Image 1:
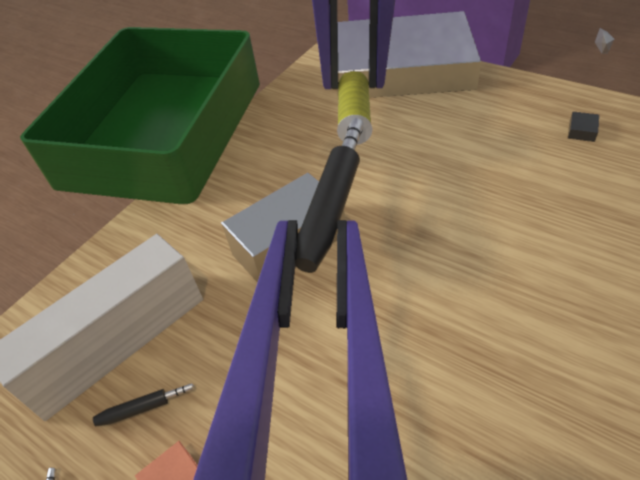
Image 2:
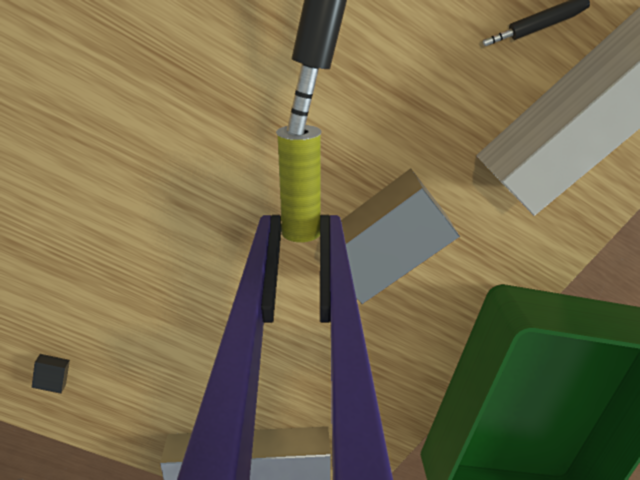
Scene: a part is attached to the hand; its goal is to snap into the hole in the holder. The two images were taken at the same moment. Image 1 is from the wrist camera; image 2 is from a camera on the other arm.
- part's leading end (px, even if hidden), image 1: [357, 122]

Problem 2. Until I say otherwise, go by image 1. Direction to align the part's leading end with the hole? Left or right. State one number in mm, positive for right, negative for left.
-0.9

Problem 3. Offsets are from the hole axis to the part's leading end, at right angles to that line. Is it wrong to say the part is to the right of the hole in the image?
No
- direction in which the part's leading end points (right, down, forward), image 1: [0.27, -0.77, 0.59]

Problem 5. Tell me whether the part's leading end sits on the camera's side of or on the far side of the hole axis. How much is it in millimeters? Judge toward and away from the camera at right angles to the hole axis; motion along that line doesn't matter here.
2.7 mm to the camera's side

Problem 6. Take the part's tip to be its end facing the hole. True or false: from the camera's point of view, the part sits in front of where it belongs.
True

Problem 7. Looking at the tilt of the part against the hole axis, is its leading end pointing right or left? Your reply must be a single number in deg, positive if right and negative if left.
14

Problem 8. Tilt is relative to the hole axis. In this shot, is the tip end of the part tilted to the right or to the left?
It's tilted to the right.

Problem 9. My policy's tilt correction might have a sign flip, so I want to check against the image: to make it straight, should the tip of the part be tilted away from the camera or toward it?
The tip should be tilted away from the camera.
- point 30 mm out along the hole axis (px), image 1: [356, 204]
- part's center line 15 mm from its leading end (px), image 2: [312, 58]
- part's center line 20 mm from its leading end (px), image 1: [338, 174]
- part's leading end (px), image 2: [294, 134]
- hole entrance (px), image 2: [298, 131]
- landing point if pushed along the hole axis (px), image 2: [294, 136]
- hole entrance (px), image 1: [354, 130]
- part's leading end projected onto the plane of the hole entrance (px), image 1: [357, 121]
